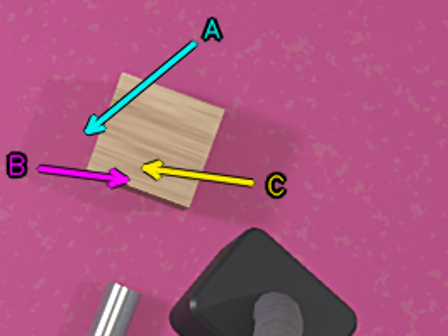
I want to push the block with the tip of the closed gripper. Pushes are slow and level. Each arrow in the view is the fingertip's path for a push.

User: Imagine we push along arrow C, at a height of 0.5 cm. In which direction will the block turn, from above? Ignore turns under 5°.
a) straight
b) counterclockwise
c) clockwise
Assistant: c
